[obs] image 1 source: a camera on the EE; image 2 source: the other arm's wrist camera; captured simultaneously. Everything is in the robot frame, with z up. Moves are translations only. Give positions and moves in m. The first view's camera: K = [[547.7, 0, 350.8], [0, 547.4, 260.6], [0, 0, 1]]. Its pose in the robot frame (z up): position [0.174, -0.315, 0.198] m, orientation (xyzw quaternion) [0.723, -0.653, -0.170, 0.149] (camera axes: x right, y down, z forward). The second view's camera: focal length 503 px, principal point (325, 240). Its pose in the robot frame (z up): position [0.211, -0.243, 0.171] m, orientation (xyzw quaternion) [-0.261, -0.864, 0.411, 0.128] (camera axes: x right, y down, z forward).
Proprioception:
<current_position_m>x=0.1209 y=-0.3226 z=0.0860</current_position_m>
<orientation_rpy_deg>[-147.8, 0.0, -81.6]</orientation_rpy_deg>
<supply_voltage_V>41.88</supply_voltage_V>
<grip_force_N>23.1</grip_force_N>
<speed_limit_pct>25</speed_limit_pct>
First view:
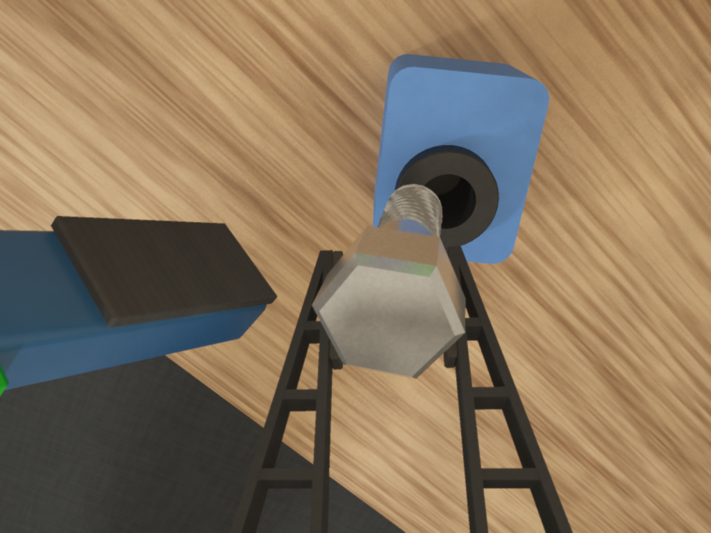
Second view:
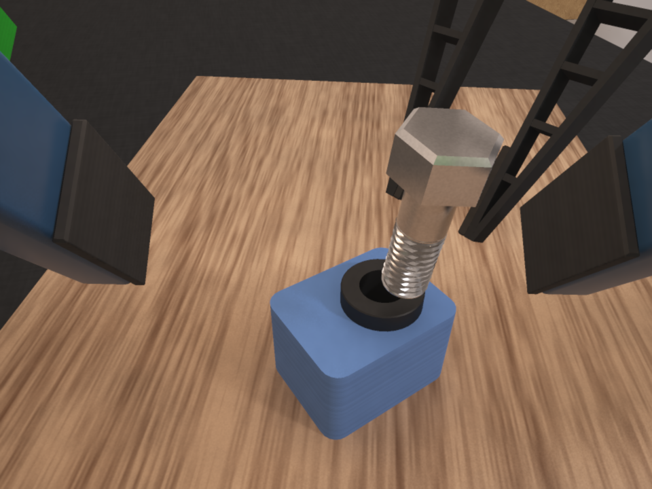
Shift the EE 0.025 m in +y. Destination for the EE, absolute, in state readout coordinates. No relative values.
x=0.1209 y=-0.2976 z=0.0860
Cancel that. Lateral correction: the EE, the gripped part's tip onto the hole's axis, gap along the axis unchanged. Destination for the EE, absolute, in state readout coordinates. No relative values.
x=0.1206 y=-0.3329 z=0.0860
